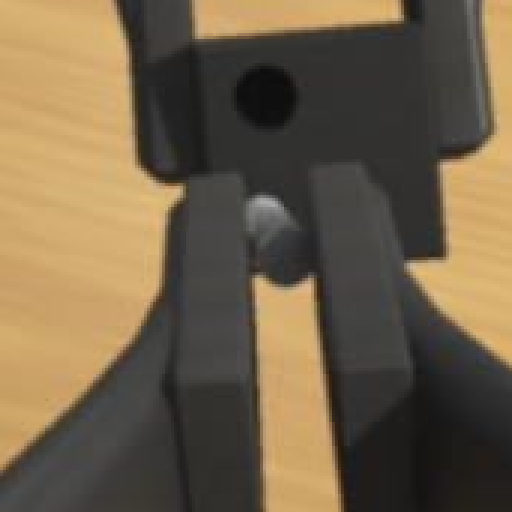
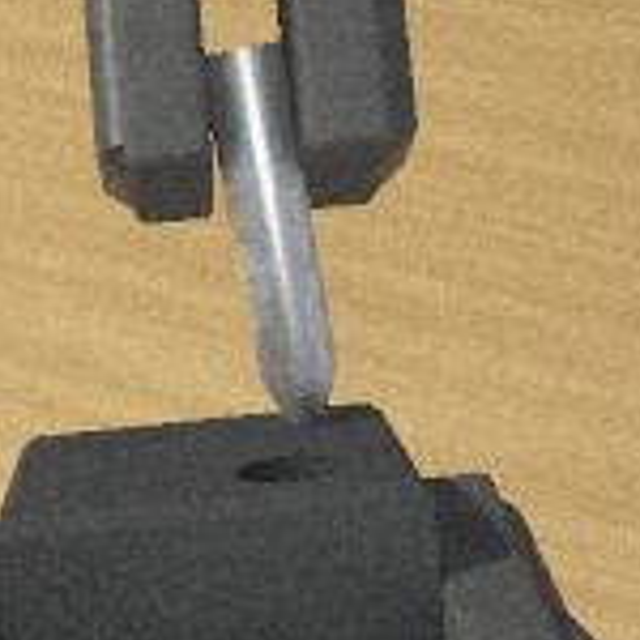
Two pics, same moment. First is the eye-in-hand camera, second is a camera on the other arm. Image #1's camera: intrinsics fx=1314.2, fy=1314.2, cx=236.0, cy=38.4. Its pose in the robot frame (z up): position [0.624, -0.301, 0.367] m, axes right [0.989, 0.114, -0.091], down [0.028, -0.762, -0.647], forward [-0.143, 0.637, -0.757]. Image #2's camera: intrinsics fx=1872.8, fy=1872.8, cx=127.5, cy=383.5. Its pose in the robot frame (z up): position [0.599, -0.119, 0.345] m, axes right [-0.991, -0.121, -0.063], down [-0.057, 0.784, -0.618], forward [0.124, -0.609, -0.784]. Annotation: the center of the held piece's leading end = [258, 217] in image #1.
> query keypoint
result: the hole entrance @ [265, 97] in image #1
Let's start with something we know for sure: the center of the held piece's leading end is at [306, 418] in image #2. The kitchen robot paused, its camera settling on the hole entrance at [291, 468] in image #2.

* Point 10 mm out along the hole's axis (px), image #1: [267, 103]
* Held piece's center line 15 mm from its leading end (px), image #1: [271, 235]
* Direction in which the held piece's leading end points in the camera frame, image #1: [-0.08, 0.00, 1.00]
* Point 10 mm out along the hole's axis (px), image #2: [278, 333]
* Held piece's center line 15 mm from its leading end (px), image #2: [273, 236]
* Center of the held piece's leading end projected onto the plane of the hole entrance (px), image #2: [307, 424]
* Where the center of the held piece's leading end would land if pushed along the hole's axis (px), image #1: [258, 217]
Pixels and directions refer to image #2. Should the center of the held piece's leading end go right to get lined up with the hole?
No
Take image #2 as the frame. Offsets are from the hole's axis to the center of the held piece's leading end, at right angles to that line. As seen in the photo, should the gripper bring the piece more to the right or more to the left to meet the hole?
It should bring it more to the left.
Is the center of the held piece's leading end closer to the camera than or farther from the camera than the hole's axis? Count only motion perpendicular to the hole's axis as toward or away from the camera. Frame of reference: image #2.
Farther
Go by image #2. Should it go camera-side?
Yes.
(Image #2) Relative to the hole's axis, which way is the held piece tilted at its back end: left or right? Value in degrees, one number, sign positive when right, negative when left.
-5
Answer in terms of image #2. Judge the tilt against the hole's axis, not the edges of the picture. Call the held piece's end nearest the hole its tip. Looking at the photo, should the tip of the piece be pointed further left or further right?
It should be pointed further left.
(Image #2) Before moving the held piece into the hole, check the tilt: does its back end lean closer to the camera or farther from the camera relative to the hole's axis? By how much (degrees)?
0°
